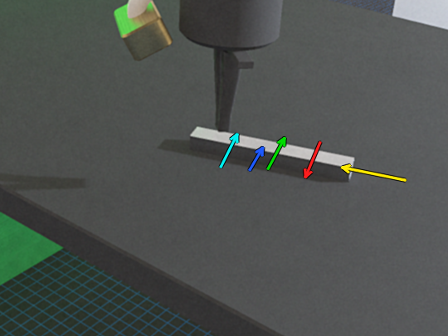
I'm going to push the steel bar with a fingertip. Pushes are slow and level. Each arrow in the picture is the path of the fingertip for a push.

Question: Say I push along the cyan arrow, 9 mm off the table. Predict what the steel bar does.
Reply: It slides, and turns clockwise by about 30° (seen from above).

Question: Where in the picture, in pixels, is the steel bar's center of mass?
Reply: (270, 153)

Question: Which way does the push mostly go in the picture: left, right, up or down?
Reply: up
